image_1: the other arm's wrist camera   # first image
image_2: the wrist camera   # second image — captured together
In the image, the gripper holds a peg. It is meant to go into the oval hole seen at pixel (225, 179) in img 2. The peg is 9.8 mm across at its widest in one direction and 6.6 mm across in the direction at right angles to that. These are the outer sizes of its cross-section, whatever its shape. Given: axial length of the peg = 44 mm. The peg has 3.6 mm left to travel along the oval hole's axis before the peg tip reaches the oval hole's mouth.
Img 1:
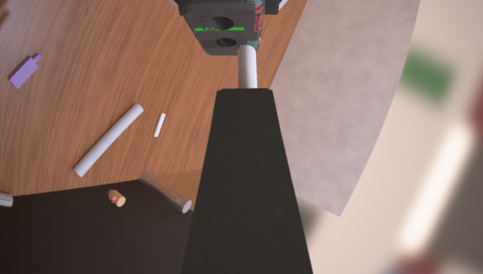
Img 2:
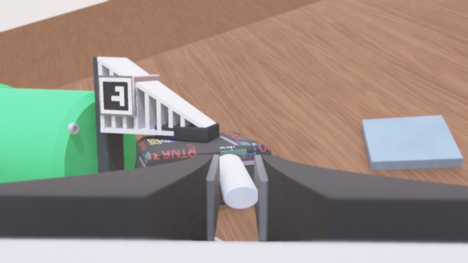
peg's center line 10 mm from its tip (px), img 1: [247, 75]
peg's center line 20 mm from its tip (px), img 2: [233, 175]
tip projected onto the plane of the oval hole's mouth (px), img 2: [225, 160]
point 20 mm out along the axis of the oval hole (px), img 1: [224, 95]
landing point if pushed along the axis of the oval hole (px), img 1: [246, 42]
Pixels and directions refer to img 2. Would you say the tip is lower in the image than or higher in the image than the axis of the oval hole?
higher
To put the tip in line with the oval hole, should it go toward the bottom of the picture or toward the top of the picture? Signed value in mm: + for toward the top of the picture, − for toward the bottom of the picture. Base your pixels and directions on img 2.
-7.6
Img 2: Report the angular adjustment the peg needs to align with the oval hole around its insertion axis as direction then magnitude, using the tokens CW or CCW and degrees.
CW 4.9
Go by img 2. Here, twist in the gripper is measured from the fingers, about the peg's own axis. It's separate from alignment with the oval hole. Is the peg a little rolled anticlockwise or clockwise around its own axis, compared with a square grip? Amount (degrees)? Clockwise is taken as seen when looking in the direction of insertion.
5.1° anticlockwise
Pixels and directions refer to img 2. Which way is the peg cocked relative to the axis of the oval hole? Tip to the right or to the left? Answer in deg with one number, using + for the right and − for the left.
+15.3
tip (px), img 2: [228, 162]
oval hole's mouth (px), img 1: [226, 42]
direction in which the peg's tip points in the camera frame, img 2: [-0.09, -0.13, 0.99]
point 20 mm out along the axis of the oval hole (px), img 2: [245, 195]
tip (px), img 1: [246, 51]
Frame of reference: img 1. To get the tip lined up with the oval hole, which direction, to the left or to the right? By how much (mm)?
7.6 mm left
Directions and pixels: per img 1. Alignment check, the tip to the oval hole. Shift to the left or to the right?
left
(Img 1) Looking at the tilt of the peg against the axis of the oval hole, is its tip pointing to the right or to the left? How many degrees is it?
1.4° left
